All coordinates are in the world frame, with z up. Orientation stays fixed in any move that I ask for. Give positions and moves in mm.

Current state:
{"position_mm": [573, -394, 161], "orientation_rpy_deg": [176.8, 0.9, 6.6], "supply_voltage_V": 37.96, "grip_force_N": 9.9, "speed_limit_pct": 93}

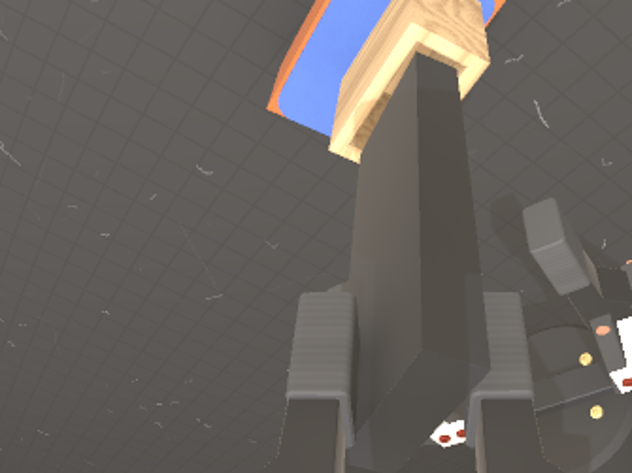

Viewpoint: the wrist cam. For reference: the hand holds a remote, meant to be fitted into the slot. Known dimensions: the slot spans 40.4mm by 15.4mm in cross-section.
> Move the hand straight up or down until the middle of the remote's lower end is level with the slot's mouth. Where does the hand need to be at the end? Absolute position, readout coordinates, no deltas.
[573, -394, 157]
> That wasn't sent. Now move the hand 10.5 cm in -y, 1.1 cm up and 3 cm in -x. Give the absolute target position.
[543, -499, 172]
